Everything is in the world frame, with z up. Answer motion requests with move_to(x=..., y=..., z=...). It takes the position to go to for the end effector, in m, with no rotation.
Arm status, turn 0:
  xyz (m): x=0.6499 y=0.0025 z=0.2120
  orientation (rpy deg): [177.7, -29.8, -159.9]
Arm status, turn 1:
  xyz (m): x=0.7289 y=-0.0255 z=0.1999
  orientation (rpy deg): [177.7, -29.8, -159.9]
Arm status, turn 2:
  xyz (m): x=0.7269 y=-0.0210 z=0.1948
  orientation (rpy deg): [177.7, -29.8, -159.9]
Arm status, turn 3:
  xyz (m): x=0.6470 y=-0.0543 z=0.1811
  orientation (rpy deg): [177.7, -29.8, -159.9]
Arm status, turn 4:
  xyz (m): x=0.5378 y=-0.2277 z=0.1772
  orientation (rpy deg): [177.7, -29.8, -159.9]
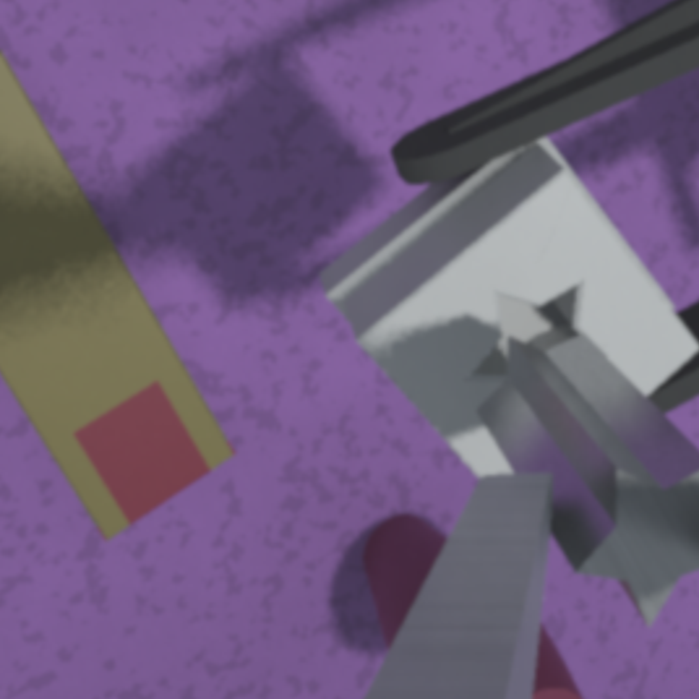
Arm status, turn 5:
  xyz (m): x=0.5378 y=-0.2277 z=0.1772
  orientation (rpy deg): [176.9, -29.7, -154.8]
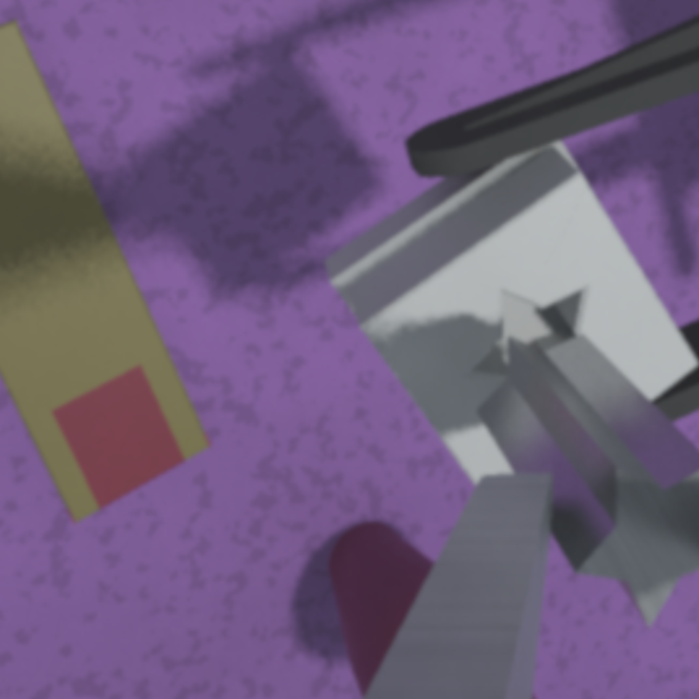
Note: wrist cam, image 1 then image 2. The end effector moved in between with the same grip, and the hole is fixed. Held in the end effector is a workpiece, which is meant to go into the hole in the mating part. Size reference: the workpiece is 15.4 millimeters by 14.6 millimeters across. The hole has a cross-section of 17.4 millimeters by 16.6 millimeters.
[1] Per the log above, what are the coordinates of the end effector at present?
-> x=0.5378 y=-0.2277 z=0.1772
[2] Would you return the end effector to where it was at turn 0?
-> move_to(x=0.6499, y=0.0025, z=0.2120)
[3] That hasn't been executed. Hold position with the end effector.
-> move_to(x=0.5378, y=-0.2277, z=0.1772)
